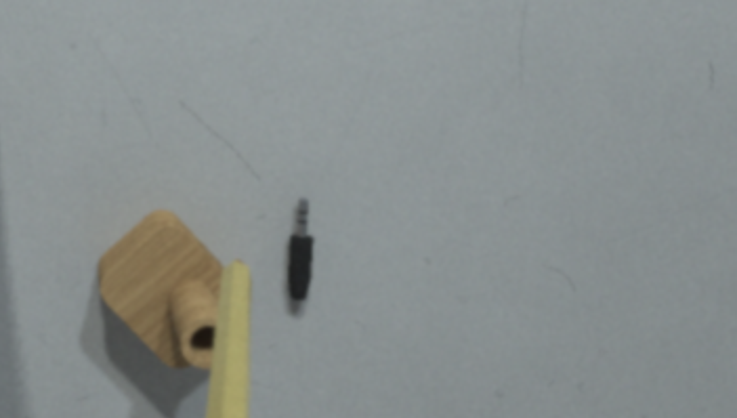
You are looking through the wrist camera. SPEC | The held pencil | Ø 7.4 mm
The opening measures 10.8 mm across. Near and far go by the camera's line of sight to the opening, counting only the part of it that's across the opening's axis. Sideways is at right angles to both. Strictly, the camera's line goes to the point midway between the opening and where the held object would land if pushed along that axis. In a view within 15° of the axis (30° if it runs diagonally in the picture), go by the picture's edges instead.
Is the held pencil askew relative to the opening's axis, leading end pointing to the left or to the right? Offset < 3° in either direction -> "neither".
Right
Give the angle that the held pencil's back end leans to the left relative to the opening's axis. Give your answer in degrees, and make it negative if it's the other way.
11
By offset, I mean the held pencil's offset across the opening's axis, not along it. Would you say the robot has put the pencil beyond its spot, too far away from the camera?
No
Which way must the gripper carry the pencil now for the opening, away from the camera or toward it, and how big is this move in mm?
Away from the camera, 32 mm.
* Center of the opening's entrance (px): [208, 343]
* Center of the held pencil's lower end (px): [237, 259]
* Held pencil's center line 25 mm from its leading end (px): [235, 292]
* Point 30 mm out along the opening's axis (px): [226, 387]
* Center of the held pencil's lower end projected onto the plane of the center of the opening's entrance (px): [215, 225]
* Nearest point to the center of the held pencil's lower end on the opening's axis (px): [228, 392]
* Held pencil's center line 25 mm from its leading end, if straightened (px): [259, 292]
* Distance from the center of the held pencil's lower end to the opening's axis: 0.036 m
